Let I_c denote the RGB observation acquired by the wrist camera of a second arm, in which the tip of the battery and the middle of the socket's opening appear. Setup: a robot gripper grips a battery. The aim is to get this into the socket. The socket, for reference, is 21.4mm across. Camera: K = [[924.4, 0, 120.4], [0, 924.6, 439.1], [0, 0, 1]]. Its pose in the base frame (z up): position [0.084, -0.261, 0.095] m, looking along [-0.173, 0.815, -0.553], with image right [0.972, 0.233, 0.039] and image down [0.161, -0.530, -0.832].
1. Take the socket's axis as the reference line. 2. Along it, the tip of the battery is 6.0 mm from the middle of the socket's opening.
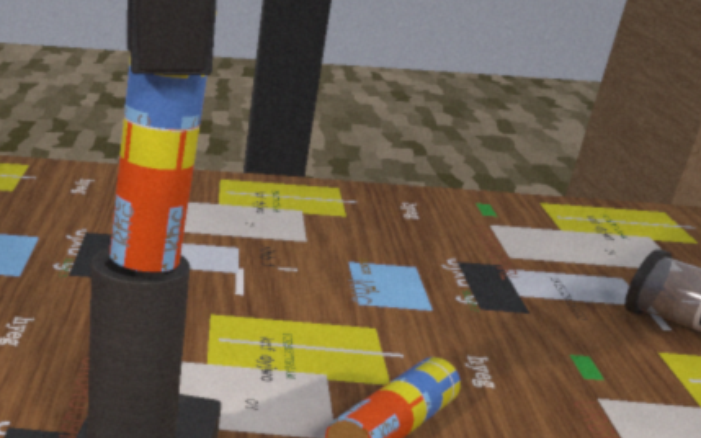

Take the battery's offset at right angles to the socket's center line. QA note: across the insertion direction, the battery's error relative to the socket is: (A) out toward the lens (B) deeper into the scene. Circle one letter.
A
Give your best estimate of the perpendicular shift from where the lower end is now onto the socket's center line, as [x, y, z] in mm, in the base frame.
[-3.4, 11.2, 0.0]
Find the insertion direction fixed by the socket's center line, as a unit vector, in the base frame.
[0.00, 0.00, -1.00]
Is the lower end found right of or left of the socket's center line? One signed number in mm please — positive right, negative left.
1.1
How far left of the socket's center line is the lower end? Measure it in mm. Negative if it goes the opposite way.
-1.1
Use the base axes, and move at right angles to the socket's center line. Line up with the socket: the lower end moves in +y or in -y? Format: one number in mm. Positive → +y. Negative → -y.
11.2
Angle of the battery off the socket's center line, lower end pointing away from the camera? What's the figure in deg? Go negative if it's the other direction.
-1
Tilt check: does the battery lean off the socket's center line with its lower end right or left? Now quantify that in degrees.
left, 4°
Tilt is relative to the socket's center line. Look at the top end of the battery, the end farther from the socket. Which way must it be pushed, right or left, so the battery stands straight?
Left
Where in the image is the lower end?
[144, 258]
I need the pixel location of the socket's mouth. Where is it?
[140, 262]
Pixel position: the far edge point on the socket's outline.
[141, 249]
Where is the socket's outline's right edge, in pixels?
[174, 264]
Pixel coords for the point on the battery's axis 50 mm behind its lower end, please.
[166, 84]
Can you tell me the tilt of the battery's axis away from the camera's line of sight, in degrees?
69°
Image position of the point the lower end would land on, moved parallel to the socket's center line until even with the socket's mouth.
[143, 277]
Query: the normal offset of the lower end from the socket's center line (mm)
11.7 mm
